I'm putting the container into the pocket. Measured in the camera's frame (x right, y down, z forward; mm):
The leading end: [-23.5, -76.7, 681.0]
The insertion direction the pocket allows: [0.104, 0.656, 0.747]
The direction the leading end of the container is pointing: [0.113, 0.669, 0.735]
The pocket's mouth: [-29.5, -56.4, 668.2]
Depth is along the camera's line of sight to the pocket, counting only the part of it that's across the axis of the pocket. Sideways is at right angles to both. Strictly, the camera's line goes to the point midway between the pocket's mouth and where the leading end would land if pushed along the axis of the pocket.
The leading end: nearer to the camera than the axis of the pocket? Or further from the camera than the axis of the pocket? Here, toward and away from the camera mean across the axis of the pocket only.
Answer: further
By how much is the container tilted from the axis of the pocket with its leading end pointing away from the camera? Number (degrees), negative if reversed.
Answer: -1
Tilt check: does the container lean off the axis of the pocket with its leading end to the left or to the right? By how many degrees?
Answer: 0°
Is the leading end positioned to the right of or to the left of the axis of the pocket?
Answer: right
